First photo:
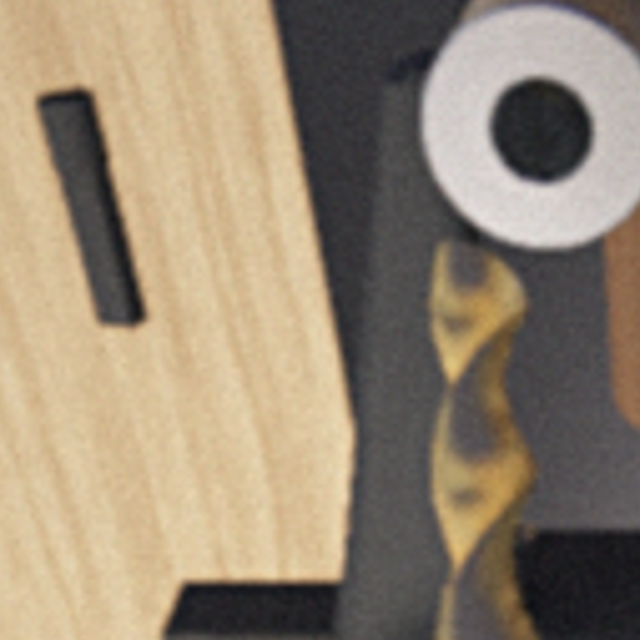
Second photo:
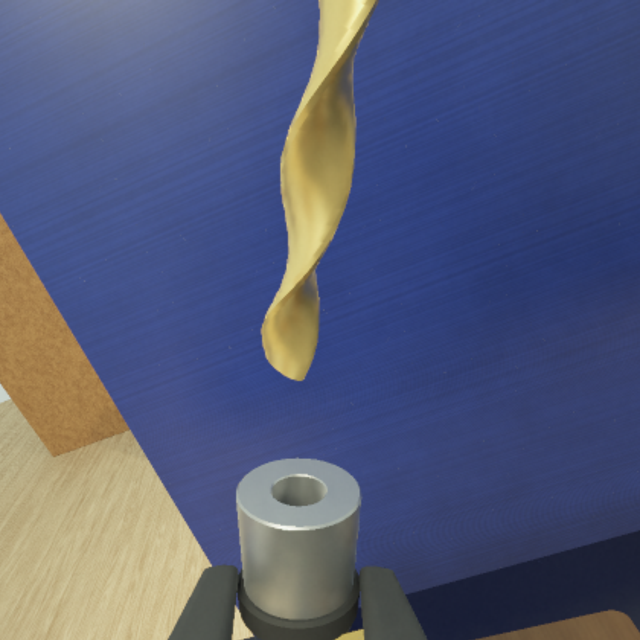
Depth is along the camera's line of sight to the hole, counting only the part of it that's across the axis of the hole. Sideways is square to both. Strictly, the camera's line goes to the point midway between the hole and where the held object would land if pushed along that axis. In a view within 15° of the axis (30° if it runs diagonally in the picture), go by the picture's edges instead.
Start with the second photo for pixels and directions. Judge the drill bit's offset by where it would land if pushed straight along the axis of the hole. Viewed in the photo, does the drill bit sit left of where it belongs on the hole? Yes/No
Yes

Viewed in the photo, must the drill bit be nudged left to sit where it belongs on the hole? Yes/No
No

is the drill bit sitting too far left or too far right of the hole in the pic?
too far left

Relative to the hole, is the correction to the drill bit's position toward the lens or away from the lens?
Away from the lens

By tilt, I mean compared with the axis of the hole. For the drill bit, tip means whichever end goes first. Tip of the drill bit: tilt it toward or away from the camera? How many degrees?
Toward, 15°

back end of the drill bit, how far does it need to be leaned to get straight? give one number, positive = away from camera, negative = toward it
+15°

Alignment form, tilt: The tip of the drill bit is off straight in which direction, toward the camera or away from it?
The tip is off straight by 15° away from the camera.

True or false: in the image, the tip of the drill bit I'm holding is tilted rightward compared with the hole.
False

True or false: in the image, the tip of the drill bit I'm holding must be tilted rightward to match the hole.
True
